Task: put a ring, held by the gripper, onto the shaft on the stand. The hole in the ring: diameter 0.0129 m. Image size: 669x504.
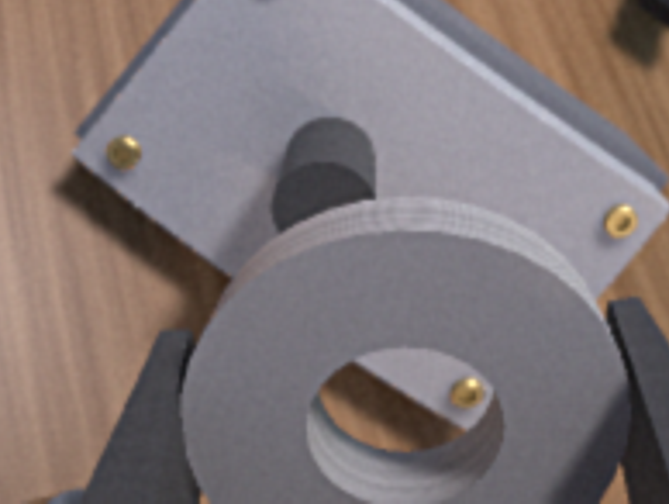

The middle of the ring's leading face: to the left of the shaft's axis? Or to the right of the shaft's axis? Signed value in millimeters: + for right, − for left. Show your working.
Leading end at (406, 379), shaft at (323, 210)
Gap along the axis ≈ 44.8 mm
Pushed straight on, it lands at (392, 195)
Its miss has a component of 68.3 px right
Scale that way ≈ 8.87 px/mm
Offset = 68.3 / 8.87 = 7.7 mm
So: +7.7
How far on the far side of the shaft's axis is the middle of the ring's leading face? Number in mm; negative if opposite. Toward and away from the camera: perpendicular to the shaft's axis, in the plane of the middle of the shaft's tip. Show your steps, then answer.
Leading end at (406, 379), shaft at (323, 210)
Gap along the axis ≈ 44.8 mm
Pushed straight on, it lands at (392, 195)
Its miss has a component of 16.9 px to the near side
Scale that way ≈ 8.05 px/mm
Offset = 16.9 / 8.05 = 2.1 mm
So: -2.1
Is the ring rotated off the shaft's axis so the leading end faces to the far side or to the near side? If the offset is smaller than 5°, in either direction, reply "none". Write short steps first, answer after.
If it were straight, the ring would be seen about 29° from end-on
It's seen about 26° from end-on
Its tail end leans 29 - 26 = 3° to the near side, so its leading end points to the far side
So: none
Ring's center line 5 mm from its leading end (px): (405, 409)
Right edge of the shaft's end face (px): (376, 211)
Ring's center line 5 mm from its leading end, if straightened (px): (408, 412)
